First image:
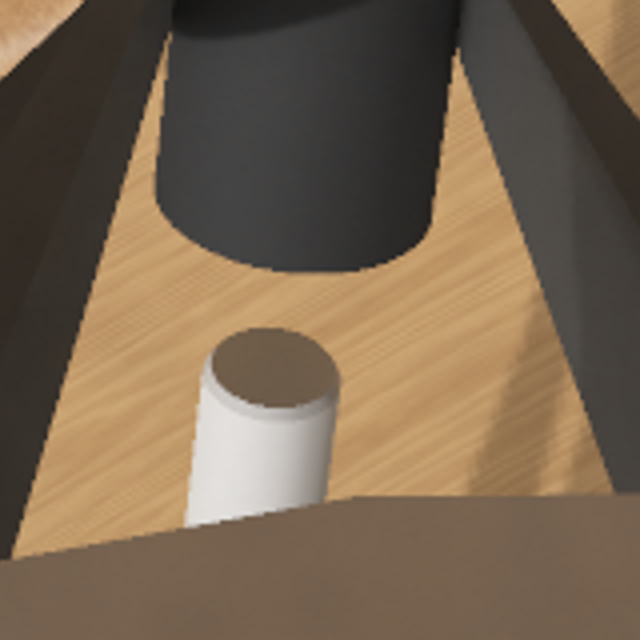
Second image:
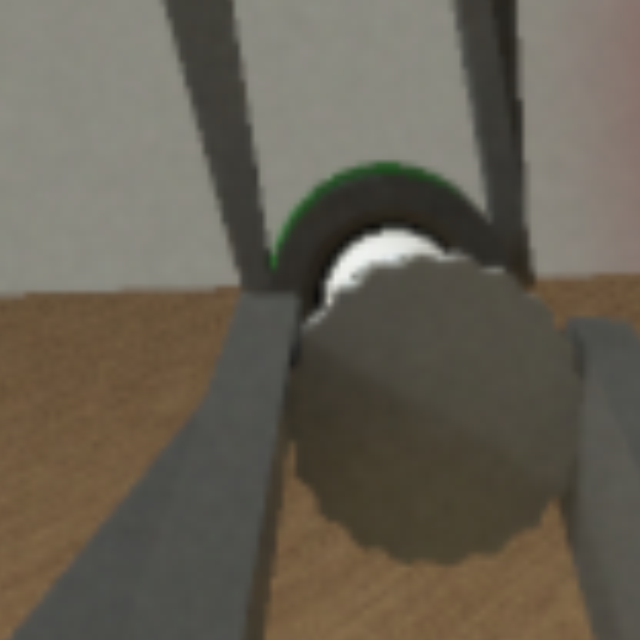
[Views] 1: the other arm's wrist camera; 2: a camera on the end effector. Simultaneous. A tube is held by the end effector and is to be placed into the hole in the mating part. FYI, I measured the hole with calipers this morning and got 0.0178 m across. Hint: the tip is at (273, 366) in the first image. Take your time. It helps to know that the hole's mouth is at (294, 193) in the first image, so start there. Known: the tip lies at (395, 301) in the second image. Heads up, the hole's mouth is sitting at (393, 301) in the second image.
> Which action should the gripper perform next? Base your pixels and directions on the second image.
It's lined up and straight, so guide it straight in.
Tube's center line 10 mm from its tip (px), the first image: (262, 454)
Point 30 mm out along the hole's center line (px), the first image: (261, 462)
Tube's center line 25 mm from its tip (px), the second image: (401, 318)
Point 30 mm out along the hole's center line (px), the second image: (399, 320)
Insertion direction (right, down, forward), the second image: [-0.04, 0.10, 0.99]
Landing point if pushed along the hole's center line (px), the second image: (391, 291)
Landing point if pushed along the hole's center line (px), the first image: (294, 199)
